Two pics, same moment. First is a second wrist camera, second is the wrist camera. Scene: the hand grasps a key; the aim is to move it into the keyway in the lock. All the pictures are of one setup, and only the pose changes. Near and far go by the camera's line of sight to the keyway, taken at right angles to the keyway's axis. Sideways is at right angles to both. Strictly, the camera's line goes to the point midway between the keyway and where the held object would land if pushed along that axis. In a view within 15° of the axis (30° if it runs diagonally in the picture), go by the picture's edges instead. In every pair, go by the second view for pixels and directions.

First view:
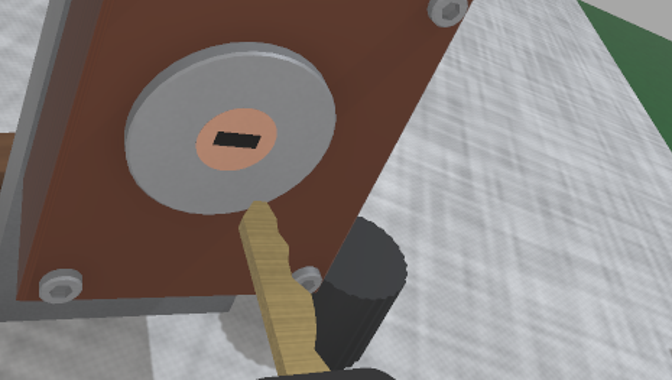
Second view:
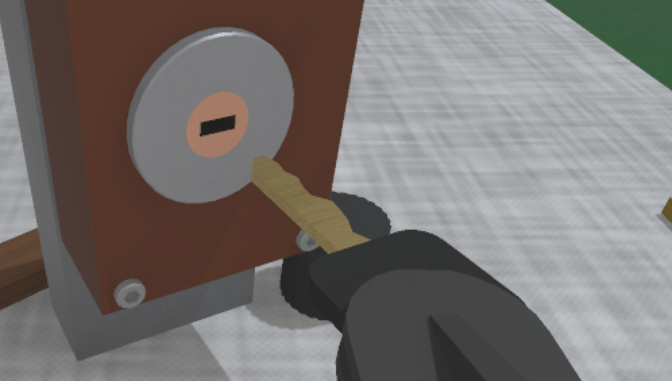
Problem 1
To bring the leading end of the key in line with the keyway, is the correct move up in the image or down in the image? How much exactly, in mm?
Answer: 0.0 mm
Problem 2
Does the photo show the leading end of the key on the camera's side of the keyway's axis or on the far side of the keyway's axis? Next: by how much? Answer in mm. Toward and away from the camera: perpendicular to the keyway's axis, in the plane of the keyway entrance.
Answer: 0.0 mm
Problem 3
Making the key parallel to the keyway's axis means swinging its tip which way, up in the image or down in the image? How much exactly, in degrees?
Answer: 0°
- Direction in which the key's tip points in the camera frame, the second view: [-0.44, -0.57, 0.69]

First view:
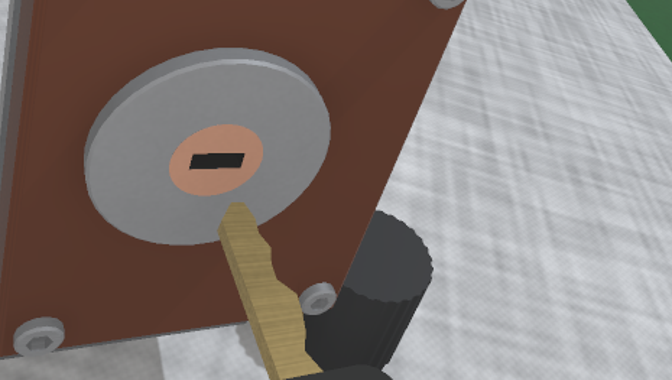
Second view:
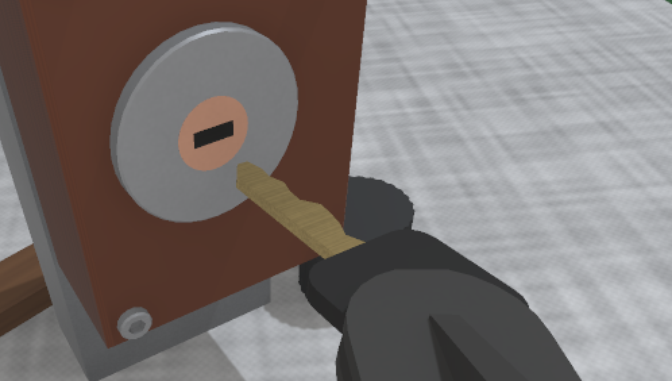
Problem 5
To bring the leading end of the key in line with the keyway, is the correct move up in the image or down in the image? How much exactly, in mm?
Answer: Up, 1.1 mm
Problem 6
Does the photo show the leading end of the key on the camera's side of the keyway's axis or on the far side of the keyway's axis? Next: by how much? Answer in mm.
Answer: Far side, 6.2 mm
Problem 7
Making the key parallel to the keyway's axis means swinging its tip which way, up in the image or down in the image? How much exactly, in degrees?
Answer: Up, 2°
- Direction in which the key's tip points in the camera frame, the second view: [-0.52, -0.54, 0.66]

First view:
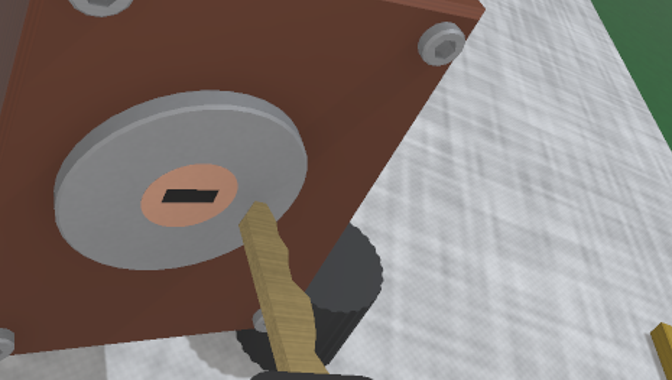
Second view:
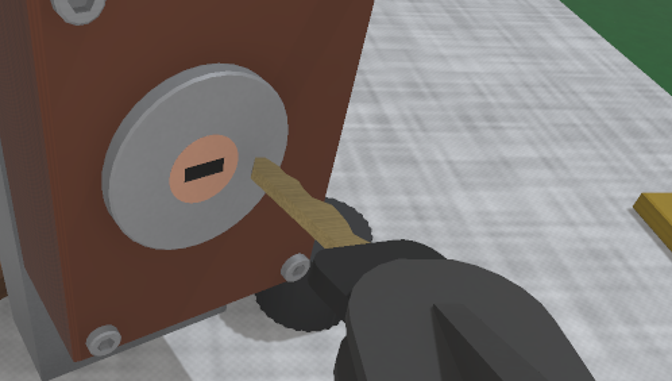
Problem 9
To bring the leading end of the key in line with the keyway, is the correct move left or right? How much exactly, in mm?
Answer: Left, 6.7 mm
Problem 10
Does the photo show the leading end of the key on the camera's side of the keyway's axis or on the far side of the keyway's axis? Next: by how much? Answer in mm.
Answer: Far side, 6.3 mm
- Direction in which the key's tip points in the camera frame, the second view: [-0.44, -0.57, 0.69]

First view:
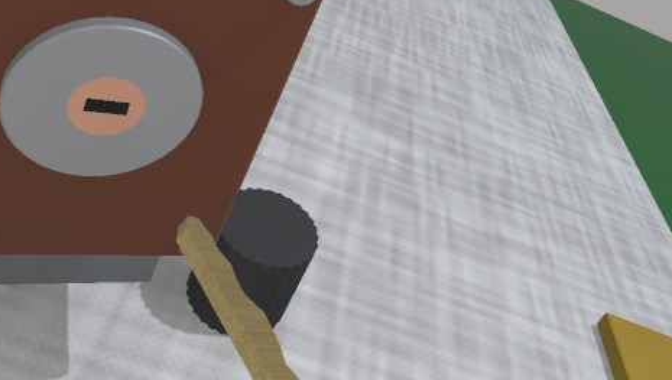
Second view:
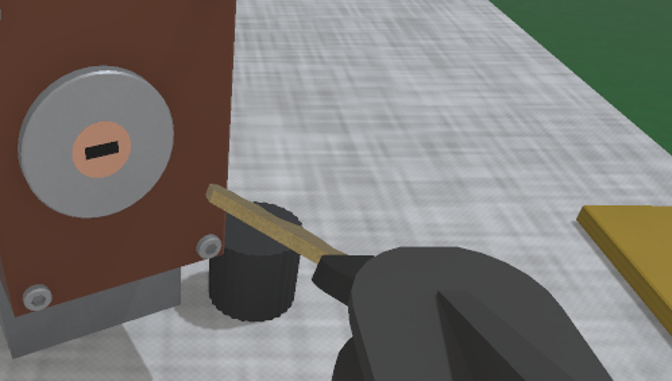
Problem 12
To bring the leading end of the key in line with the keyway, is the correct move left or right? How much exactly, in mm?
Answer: Left, 9.9 mm
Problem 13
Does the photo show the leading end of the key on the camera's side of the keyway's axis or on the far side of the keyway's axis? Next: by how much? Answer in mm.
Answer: Camera's side, 4.1 mm
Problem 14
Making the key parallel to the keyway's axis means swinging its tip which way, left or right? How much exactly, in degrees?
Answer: Right, 14°
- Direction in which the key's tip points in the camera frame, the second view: [-0.66, -0.45, 0.60]
